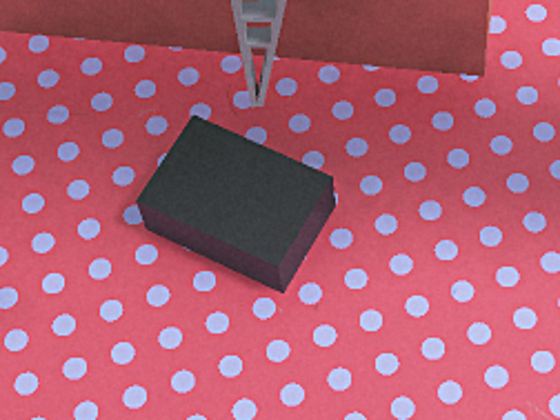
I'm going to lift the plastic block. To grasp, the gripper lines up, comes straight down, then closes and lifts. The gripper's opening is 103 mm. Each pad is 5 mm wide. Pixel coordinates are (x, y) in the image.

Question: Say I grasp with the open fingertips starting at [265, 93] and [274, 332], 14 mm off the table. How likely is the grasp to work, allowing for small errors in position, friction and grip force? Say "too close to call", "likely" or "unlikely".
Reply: likely
